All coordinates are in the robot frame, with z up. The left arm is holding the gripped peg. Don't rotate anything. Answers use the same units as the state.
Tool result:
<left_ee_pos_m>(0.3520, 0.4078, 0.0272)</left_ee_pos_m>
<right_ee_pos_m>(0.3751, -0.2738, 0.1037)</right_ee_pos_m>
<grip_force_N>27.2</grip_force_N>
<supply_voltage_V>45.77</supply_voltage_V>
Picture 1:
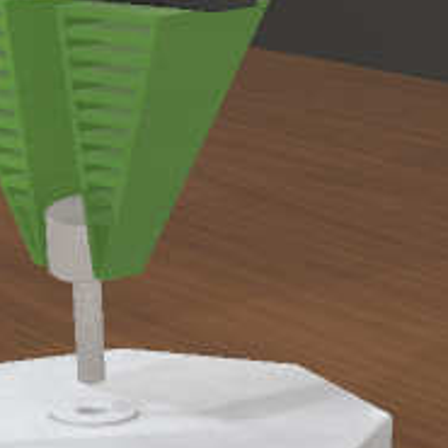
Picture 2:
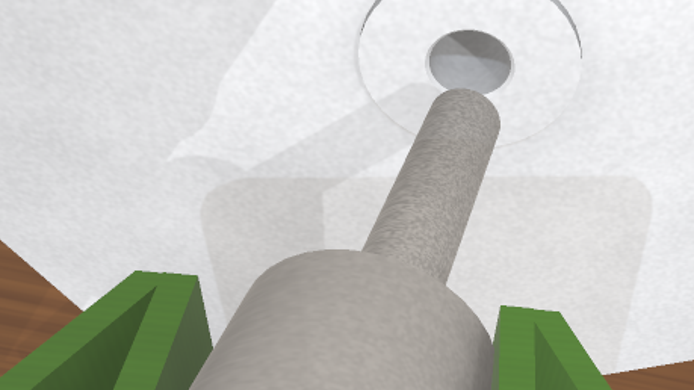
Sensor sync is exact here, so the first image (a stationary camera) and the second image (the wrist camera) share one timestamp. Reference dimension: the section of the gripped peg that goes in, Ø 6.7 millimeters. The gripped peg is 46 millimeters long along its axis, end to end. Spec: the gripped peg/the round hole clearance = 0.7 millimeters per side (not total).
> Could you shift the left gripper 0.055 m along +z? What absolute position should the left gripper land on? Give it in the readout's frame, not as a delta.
(0.3520, 0.4078, 0.0822)
